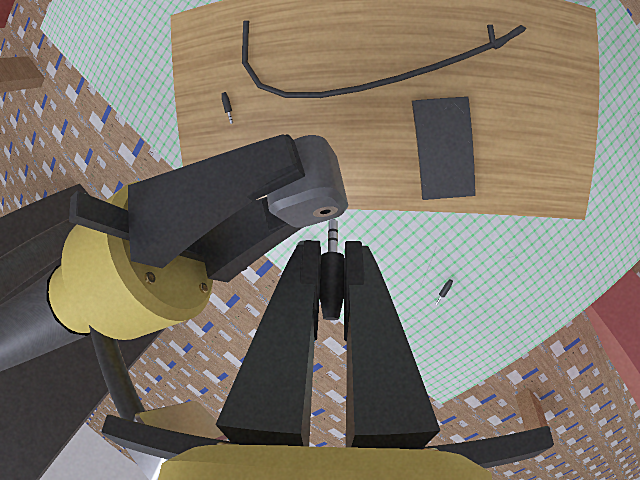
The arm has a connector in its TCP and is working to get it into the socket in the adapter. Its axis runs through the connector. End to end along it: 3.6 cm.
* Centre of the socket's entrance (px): [325, 211]
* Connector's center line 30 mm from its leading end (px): [331, 300]
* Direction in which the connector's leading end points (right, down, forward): [0.03, -0.91, 0.40]
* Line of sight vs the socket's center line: 68°
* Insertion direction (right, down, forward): [-0.18, -0.94, 0.30]
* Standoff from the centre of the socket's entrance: 2.7 mm
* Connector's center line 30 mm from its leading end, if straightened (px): [349, 300]
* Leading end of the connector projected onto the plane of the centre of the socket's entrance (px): [331, 213]
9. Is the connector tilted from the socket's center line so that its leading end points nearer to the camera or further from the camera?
Further
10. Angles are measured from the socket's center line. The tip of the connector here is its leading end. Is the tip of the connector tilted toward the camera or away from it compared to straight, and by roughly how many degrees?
Away from the camera, 7°
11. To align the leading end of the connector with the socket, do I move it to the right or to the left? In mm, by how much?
Left, 2.2 mm
